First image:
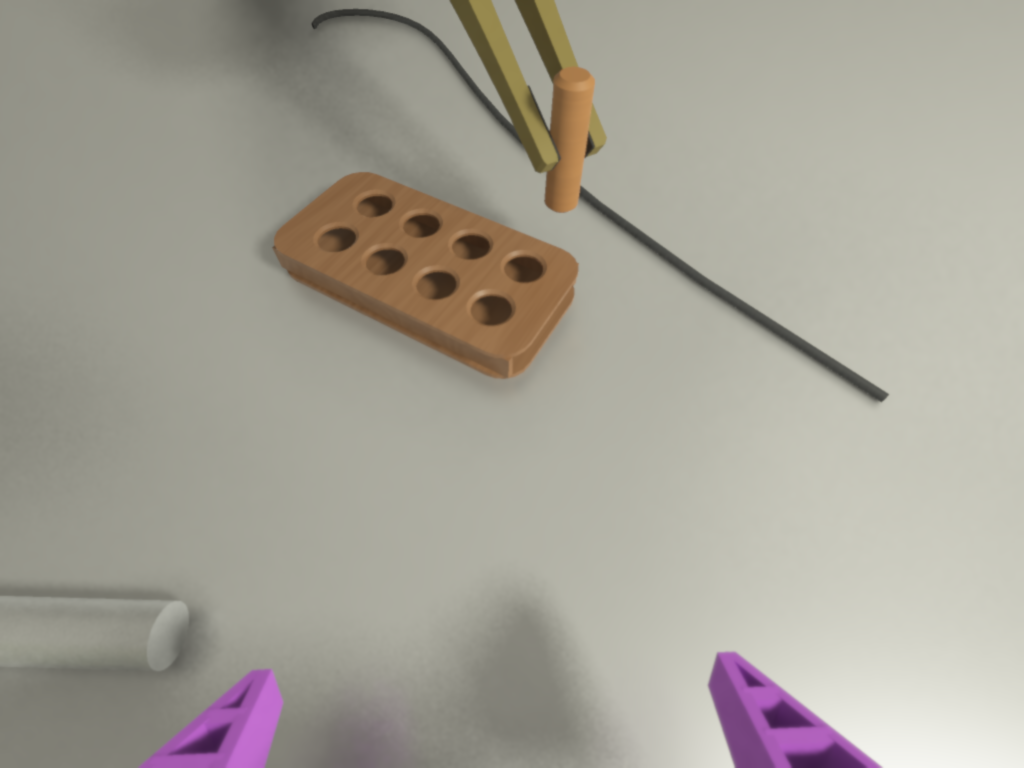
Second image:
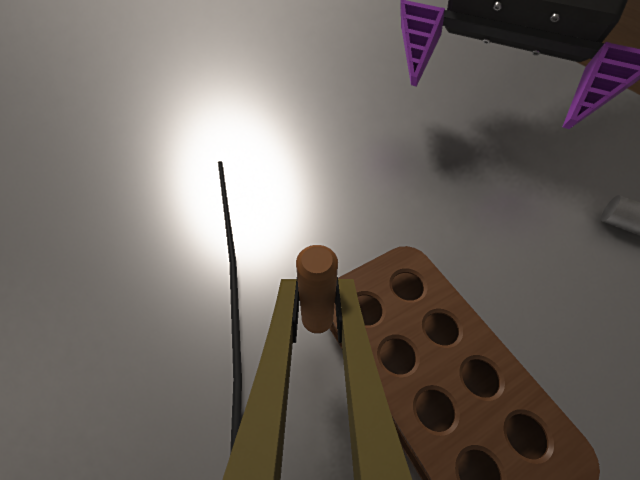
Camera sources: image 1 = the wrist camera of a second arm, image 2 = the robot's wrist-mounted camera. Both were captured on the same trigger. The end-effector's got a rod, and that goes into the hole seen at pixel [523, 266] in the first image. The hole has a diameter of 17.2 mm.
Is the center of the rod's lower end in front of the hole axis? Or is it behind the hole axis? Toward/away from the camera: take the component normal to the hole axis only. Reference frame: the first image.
behind
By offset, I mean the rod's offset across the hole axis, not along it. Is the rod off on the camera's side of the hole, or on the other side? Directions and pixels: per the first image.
the other side
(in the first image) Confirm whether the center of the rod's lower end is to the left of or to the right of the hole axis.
right
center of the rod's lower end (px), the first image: (560, 205)
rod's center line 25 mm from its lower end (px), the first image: (566, 152)
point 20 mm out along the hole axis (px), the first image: (525, 230)
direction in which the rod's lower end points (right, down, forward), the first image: [-0.01, 0.54, 0.84]
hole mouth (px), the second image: (366, 308)
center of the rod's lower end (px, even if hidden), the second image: (317, 319)
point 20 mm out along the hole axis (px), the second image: (370, 291)
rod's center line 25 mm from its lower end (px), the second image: (317, 296)
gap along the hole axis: 14.6 mm
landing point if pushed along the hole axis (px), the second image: (317, 330)
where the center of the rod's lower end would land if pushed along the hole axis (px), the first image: (557, 231)
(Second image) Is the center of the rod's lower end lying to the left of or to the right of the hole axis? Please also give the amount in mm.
22.7 mm left
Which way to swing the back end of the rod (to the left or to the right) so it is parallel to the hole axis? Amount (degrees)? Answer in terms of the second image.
0°
